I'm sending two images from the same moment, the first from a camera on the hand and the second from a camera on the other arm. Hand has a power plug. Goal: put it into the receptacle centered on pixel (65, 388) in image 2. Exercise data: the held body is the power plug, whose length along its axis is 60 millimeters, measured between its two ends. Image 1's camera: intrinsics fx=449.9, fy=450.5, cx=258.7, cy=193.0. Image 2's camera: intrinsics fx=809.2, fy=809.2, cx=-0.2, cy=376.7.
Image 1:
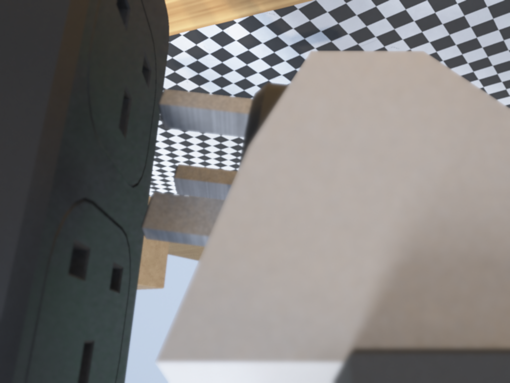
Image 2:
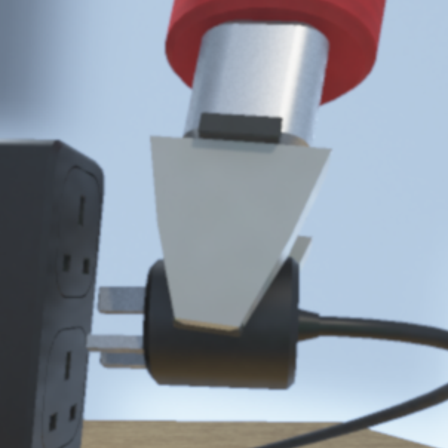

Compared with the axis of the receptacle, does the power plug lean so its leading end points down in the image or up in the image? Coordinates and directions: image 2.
down
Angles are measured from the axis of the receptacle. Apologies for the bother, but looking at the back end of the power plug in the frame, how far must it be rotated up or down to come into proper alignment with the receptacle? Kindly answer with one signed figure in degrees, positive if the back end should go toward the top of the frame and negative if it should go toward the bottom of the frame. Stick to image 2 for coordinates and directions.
-5°
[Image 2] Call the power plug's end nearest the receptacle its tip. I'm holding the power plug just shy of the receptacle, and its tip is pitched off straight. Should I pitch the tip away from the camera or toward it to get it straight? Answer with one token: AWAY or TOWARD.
AWAY
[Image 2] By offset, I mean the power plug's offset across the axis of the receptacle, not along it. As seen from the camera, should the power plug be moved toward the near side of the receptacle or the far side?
far
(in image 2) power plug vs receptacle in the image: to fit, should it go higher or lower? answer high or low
low
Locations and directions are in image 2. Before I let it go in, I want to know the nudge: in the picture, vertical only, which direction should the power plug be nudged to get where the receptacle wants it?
Down
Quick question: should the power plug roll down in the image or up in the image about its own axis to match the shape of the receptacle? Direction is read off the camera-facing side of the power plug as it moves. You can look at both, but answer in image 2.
down
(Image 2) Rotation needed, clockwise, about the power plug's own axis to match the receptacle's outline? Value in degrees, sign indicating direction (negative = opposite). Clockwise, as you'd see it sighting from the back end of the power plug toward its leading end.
-18
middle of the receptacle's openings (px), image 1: (130, 80)
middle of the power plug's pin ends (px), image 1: (158, 183)
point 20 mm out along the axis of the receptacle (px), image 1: (225, 86)
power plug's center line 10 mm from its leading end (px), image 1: (208, 189)
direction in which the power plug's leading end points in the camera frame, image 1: [-0.99, -0.12, 0.05]
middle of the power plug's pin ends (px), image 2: (96, 322)
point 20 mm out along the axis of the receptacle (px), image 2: (126, 396)
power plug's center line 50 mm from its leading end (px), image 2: (262, 325)
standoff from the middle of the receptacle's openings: 0.0084 m
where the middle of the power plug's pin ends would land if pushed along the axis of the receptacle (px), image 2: (71, 320)
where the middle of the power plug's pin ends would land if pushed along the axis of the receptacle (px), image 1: (115, 180)
